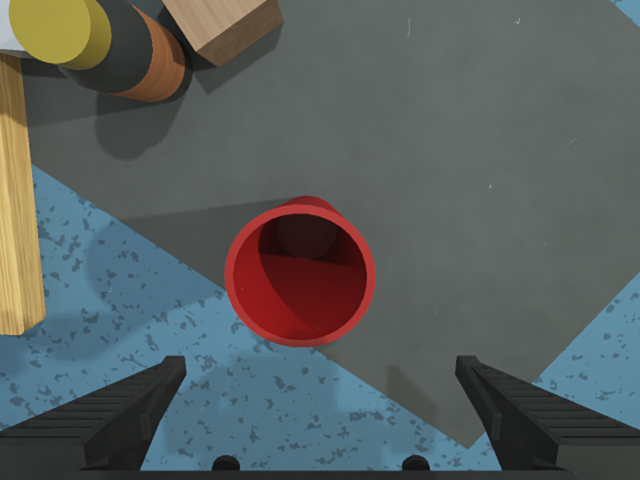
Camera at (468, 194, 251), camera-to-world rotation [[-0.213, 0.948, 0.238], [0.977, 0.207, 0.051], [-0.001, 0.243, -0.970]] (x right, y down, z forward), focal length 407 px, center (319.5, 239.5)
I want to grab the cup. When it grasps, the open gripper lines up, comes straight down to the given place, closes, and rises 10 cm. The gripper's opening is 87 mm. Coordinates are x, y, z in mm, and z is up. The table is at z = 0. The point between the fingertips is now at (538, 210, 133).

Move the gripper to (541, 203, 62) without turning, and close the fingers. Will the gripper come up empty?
No.

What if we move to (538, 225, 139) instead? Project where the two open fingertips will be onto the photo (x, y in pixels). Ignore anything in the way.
(228, 384) and (507, 384)

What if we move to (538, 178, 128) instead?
(97, 337) and (358, 337)
